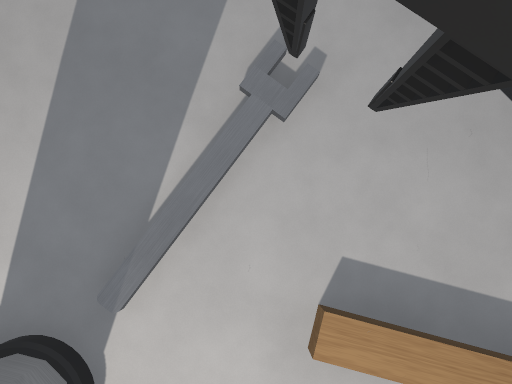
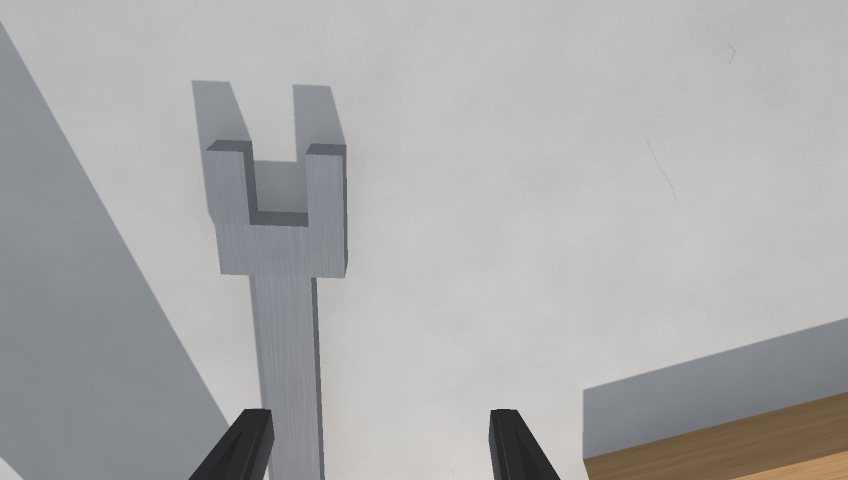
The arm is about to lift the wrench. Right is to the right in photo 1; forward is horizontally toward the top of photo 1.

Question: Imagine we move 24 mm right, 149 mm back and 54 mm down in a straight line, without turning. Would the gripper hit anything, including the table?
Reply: No.
